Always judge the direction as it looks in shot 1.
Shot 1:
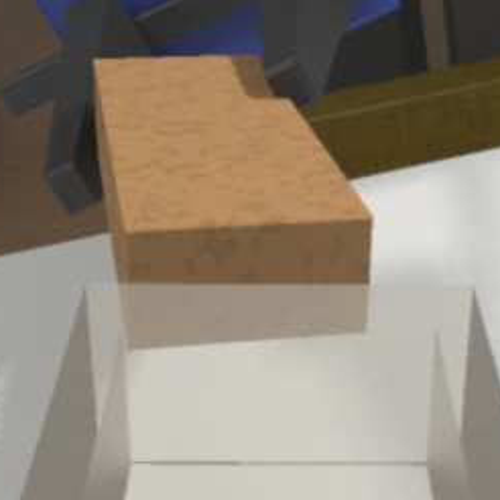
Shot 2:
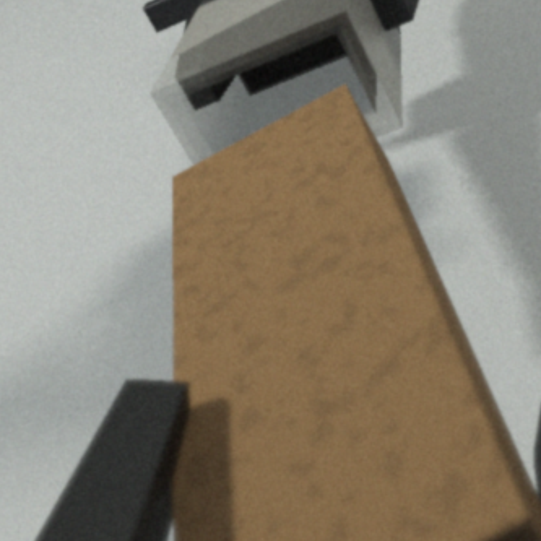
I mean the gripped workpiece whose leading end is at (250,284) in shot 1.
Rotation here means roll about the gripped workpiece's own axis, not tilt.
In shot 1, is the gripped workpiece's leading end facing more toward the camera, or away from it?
Toward

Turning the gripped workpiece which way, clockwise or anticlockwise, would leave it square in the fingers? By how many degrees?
Anticlockwise, 29°
